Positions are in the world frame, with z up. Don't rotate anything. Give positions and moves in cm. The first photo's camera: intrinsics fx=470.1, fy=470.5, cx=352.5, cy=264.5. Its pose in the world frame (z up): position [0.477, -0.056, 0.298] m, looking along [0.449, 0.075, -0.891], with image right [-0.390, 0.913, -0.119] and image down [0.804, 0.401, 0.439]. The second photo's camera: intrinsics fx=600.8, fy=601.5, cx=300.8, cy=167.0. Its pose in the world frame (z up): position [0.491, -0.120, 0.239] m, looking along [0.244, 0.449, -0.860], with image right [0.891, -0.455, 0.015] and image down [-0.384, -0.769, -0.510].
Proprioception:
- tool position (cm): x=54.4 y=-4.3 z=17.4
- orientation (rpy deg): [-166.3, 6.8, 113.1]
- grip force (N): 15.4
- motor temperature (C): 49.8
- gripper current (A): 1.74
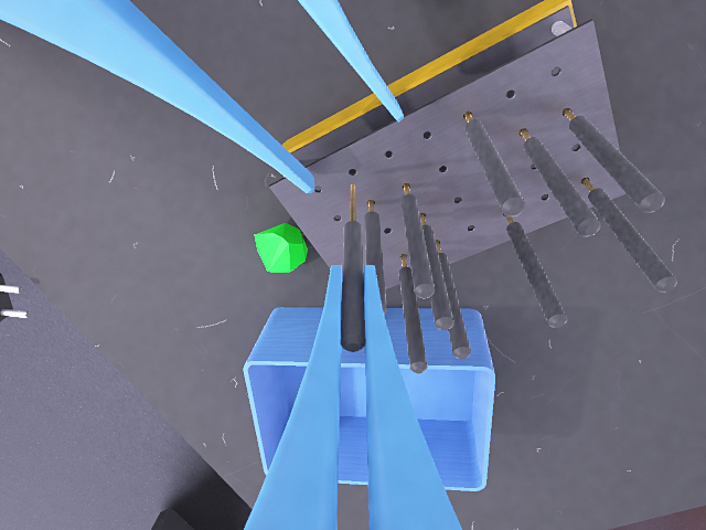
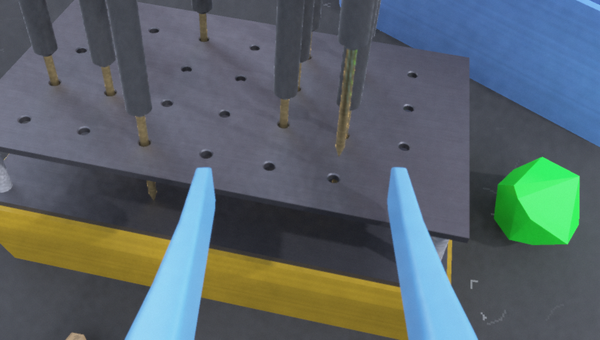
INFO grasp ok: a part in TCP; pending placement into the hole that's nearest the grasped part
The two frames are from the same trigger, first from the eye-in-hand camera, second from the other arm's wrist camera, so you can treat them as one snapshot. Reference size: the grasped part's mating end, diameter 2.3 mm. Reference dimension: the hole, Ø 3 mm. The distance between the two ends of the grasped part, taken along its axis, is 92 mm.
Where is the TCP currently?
x=54.4 y=-4.3 z=17.4
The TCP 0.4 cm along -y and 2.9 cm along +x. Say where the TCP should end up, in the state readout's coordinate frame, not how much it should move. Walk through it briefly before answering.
Now at x=54.4 y=-4.3 z=17.4
Move by x=2.9 y=-0.4 z=0.0
x: 54.4 + 2.9 = 57.3
y: -4.3 - 0.4 = -4.7
z: 17.4 + 0.0 = 17.4
=> x=57.3 y=-4.7 z=17.4
